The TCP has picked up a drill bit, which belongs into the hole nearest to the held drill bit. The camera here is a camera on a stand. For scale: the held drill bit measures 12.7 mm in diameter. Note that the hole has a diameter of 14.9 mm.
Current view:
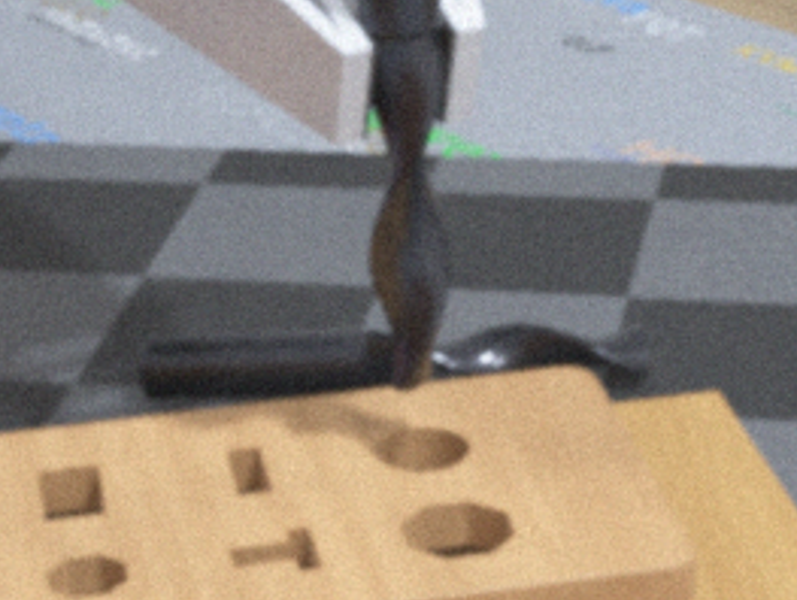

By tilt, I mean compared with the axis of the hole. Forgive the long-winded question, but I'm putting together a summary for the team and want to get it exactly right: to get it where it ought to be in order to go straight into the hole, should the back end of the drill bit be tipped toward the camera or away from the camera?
Toward

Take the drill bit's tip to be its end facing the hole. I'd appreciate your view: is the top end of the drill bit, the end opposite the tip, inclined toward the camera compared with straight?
No

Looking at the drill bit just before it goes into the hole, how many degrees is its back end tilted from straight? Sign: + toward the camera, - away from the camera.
-3°

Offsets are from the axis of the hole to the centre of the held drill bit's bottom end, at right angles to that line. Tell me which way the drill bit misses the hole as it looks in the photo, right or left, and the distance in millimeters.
Left, 1.0 millimeters

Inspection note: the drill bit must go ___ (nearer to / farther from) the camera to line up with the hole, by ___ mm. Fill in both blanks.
Nearer to, 2.1 mm

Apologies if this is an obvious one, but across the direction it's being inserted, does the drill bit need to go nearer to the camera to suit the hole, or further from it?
nearer
